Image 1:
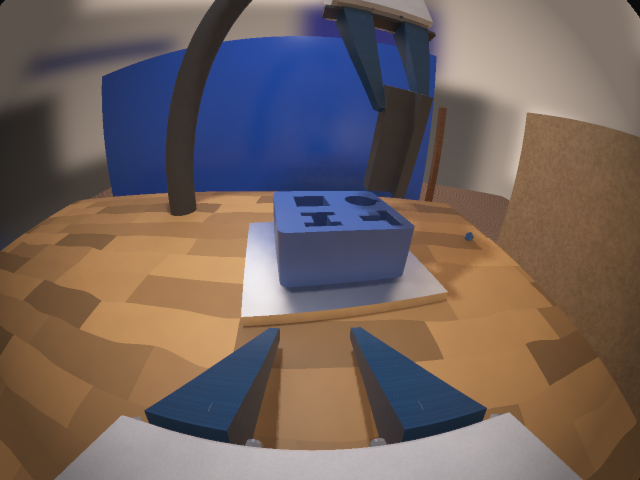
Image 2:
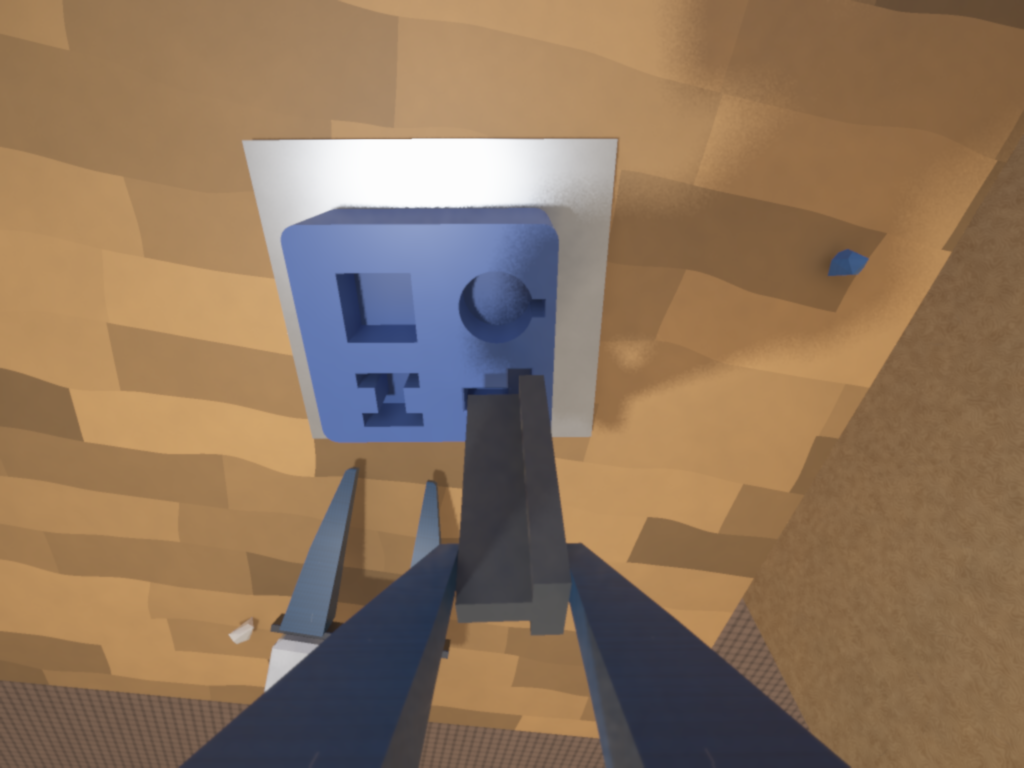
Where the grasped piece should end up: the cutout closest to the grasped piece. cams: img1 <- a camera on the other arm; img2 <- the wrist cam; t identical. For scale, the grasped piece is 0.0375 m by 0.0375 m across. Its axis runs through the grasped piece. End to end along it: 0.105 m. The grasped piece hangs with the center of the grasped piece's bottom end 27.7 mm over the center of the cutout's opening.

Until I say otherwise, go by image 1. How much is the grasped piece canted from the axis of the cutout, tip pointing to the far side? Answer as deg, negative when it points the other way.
10.3
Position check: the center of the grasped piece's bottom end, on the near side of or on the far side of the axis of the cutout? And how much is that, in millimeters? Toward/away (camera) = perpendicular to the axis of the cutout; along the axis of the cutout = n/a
far side, 13.8 mm
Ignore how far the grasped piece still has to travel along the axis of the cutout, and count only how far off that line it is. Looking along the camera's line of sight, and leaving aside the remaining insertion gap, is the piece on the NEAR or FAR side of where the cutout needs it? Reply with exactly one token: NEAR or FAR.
FAR
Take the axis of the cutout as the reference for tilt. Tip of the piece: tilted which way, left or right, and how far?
6.8° to the left
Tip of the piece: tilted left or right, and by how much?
Left by 6.8°
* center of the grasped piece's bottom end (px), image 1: (381, 188)
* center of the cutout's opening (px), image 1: (378, 217)
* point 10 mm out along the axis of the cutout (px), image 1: (380, 208)
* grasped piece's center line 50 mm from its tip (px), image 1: (392, 144)
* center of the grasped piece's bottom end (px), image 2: (505, 404)
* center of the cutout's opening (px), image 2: (497, 400)
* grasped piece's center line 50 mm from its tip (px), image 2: (508, 482)
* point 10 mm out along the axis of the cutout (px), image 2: (497, 408)
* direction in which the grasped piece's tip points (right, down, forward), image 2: [-0.03, -0.64, 0.77]
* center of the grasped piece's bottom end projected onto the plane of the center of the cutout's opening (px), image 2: (505, 379)
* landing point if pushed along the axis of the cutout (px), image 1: (377, 212)
